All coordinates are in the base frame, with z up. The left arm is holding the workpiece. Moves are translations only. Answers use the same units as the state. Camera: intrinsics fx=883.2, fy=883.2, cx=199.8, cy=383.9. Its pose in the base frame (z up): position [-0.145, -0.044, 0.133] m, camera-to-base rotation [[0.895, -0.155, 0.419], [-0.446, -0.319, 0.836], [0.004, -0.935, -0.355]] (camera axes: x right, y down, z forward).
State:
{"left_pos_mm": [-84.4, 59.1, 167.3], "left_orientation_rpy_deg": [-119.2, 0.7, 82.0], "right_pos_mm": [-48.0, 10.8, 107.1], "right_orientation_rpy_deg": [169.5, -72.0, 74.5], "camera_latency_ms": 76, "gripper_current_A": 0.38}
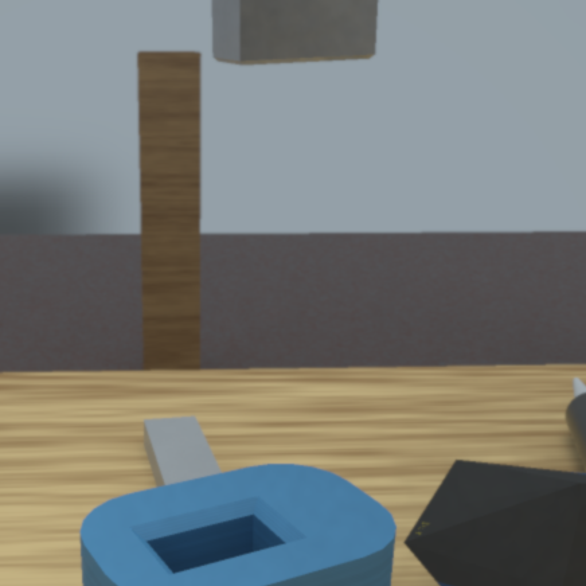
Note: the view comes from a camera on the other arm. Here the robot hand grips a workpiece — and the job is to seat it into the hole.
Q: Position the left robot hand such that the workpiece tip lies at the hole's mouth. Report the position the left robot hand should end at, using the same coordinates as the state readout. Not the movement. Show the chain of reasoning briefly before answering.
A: Now at [-84.4, 59.1, 167.3]
Move by [-8.9, 2.7, -69.4]
x: -84.4 - 8.9 = -93.3
y: 59.1 + 2.7 = 61.8
z: 167.3 - 69.4 = 97.9
Answer: [-93.3, 61.8, 97.9]
